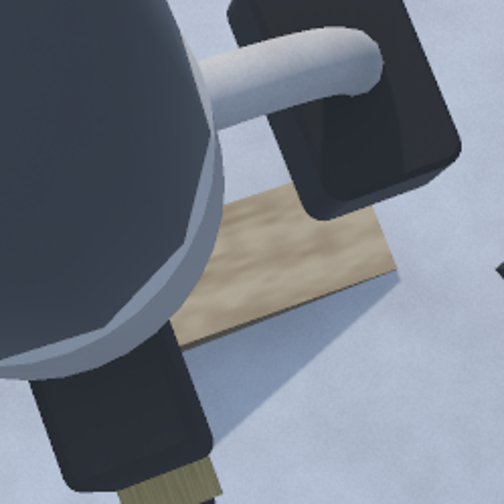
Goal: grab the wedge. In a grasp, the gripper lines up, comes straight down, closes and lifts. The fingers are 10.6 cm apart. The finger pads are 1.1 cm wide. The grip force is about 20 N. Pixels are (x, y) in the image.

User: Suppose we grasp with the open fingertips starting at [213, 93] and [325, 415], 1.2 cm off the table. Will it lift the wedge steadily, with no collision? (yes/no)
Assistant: yes
